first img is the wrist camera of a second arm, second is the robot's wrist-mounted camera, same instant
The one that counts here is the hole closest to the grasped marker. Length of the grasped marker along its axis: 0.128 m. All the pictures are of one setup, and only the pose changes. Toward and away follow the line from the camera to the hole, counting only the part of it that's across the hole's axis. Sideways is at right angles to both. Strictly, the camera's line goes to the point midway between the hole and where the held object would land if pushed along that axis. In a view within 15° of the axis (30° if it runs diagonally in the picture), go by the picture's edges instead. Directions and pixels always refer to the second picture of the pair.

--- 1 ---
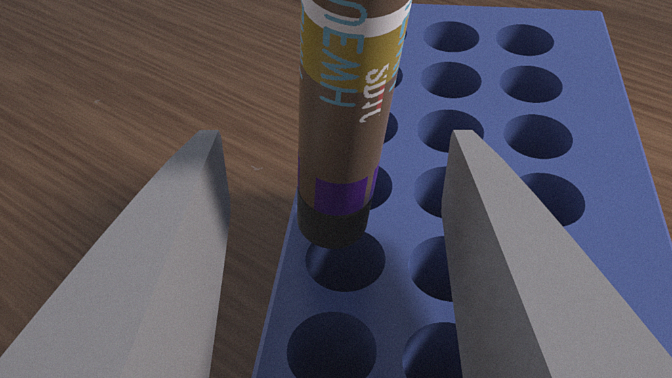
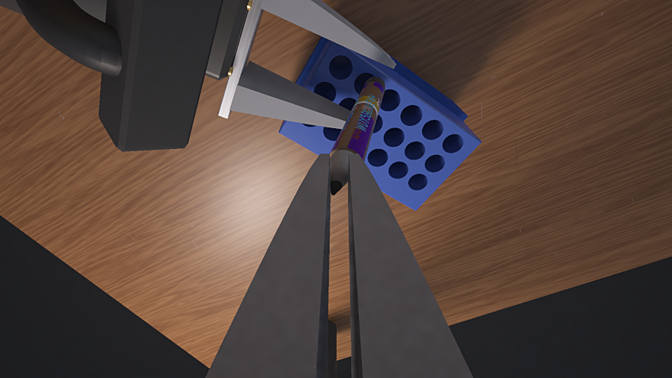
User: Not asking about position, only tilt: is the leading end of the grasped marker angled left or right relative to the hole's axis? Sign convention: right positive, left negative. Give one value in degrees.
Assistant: 11
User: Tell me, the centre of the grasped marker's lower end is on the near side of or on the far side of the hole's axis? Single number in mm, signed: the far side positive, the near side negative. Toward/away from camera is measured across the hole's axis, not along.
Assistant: 2.2
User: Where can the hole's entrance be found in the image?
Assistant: (365, 84)
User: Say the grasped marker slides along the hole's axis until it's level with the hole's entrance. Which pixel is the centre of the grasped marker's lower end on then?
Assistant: (374, 84)
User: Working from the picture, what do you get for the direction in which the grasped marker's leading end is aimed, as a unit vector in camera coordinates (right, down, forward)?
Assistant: [0.20, -0.52, 0.83]
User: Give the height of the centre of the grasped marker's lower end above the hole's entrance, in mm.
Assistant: 5.0 mm

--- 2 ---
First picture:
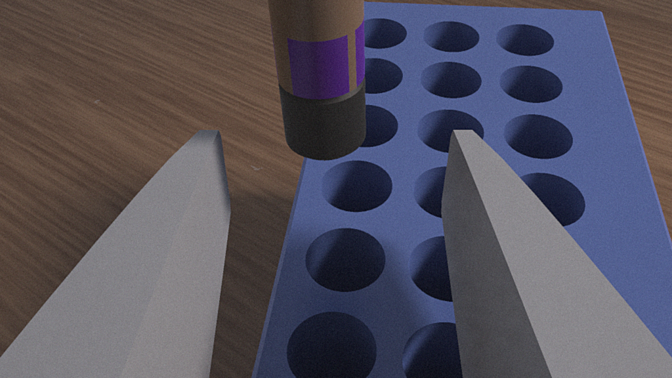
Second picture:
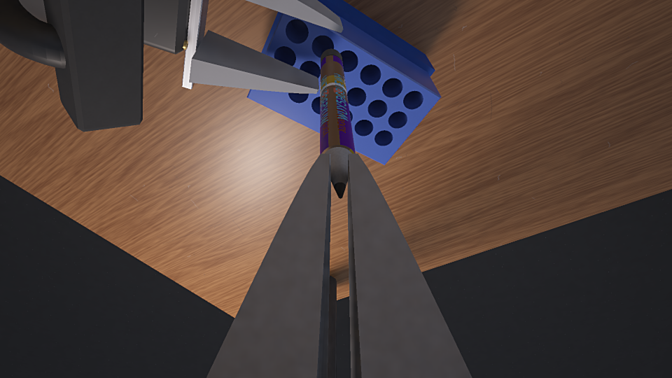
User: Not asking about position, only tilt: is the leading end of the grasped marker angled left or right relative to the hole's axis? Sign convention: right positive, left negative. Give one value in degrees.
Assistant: -2
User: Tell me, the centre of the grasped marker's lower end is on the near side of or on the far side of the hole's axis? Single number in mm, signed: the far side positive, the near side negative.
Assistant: -1.1
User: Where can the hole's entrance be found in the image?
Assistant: (322, 47)
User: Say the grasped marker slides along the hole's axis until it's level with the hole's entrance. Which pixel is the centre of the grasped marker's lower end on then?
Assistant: (332, 46)
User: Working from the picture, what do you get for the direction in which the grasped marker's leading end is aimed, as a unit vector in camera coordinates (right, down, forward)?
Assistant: [-0.04, -0.64, 0.77]
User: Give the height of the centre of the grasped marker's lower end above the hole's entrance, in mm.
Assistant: 25.6 mm

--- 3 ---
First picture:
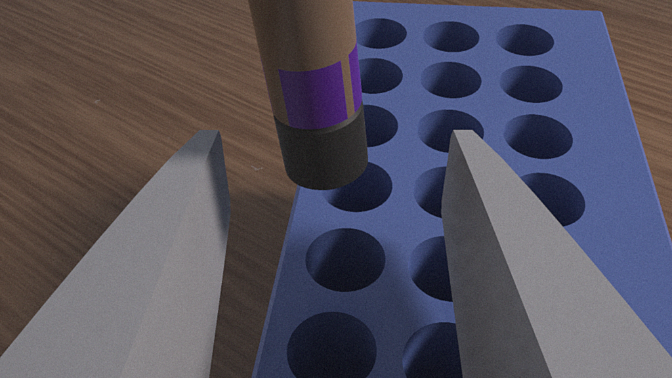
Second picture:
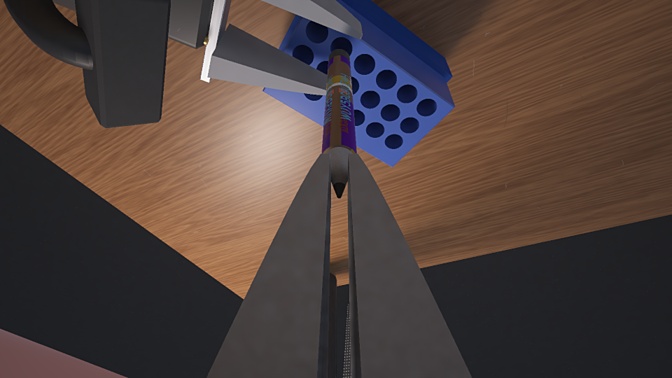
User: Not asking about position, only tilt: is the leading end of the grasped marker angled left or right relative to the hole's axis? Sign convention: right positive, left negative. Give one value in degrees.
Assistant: -4
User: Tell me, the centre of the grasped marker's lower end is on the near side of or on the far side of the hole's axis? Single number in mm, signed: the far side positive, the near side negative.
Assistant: -2.5
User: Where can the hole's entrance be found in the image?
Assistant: (341, 48)
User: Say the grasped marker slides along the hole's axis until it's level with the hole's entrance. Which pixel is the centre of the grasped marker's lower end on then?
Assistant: (342, 44)
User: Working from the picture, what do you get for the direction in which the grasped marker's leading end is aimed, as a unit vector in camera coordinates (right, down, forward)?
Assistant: [0.00, -0.64, 0.77]
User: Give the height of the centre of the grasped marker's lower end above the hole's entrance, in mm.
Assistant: 25.2 mm

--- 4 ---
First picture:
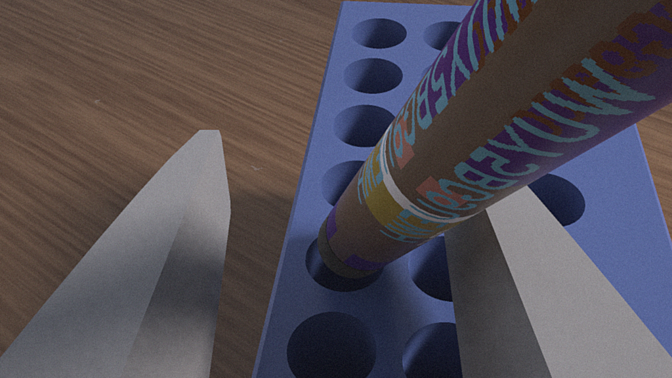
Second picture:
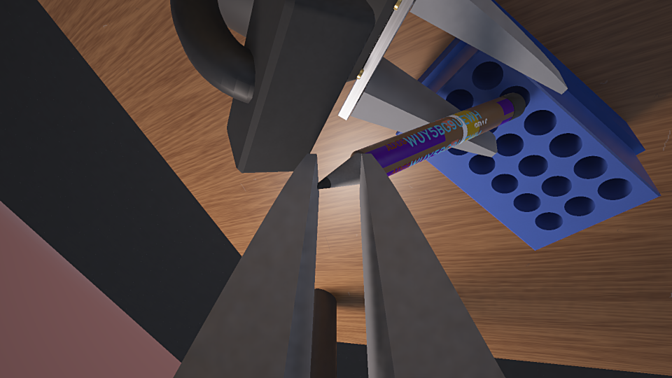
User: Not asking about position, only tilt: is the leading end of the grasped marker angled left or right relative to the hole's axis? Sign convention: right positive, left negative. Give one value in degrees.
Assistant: 27
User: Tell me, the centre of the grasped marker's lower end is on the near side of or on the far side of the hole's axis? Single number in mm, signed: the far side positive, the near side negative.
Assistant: 1.5
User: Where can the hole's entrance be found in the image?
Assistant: (513, 99)
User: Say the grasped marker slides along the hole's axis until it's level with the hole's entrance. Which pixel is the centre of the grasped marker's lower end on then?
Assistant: (513, 102)
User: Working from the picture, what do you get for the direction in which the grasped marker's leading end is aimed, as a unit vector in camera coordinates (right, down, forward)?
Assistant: [0.79, -0.34, 0.52]
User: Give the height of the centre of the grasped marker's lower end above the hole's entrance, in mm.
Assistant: 3.7 mm

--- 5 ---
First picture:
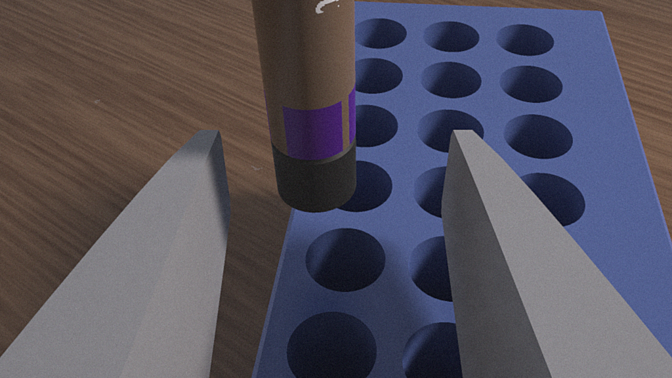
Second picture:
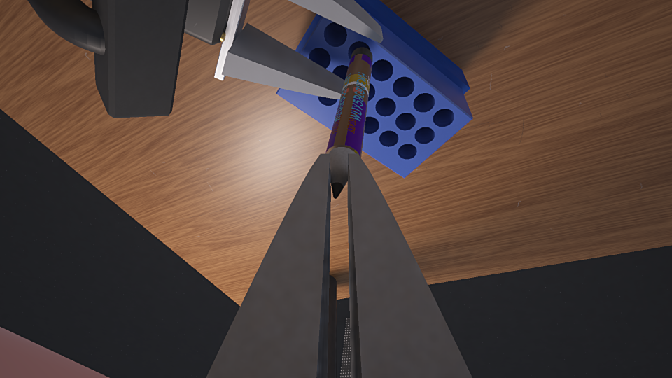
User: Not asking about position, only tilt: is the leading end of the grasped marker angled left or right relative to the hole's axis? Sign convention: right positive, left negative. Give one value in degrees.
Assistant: 0
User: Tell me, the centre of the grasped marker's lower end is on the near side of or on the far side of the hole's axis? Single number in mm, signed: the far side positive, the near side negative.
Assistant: -3.9
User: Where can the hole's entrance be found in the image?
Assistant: (359, 53)
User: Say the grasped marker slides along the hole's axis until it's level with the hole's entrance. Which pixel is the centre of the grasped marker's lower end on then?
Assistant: (364, 48)
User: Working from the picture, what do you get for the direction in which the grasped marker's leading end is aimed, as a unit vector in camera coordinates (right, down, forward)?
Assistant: [0.12, -0.64, 0.76]
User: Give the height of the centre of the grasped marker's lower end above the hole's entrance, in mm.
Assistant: 18.6 mm
